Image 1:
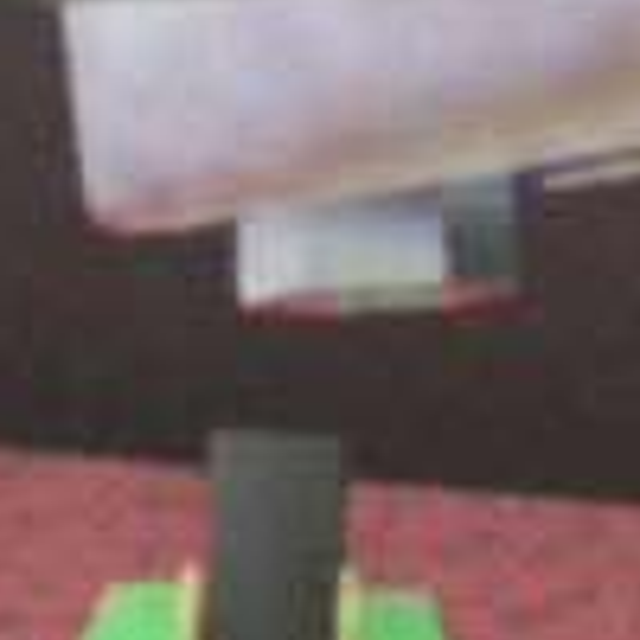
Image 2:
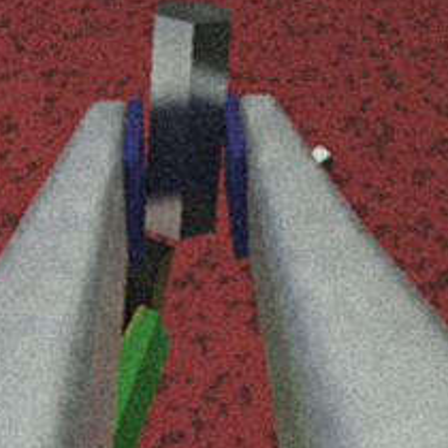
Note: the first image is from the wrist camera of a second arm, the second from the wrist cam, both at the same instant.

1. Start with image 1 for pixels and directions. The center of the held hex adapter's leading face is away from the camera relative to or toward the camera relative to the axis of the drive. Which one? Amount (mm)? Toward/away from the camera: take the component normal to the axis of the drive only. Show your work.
Image 1: leading end at (380, 301), drive at (281, 441)
Image 2: leading end at (179, 221), drive at (150, 247)
Let g be the gap along the axis, d the offset away from image 1's camera, and s the offset to the right in image 1
s ≈ 4.5 mm
In image 1 it looks 6.7 mm out along the axis: 0.99 g - 0.1 d = 6.7
In image 2 it looks 4.8 mm out along the axis: 0.88 g + 0.43 d - 0.19 s = 4.8
Solving: g = 6.7 mm, d = -0.6 mm
Final answer: toward, 0.6 mm
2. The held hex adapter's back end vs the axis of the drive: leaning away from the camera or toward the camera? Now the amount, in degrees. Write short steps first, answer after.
Leading end at (380, 301)
10 mm back along its center line: (368, 94)
If it were straight, that would be at (386, 96)
The difference has a component of 2.8 px toward the camera
At about 4.26 px/mm, that's 2.8 / 4.26 = 0.7 mm
Its back end leans asin(0.7 / 10) = 4° that way, so its leading end points away from the camera
Final answer: toward, 4 deg
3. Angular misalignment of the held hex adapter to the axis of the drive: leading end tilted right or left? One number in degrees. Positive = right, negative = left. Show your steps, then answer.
Leading end at (380, 301)
10 mm back along its center line: (368, 94)
If it were straight, that would be at (386, 96)
The difference has a component of 18.0 px left
At about 20.37 px/mm, that's 18.0 / 20.37 = 0.9 mm
Its back end leans asin(0.9 / 10) = 5° that way, so its leading end points right
Final answer: 5
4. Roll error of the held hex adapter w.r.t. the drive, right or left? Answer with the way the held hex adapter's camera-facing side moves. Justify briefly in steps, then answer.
Across its leading end, its midline runs from (281, 312) to (482, 289)
Matched to the drive, that would run from (260, 308) to (499, 294)
So it's rolled about 33° left
Final answer: left
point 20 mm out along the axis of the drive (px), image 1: (298, 28)
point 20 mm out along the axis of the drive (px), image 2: (170, 137)
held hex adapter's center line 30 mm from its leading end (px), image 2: (191, 47)
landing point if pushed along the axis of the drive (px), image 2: (173, 258)
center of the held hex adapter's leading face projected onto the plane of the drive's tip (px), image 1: (375, 442)
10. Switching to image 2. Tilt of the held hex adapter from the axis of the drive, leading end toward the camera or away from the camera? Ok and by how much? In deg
away, 1 deg
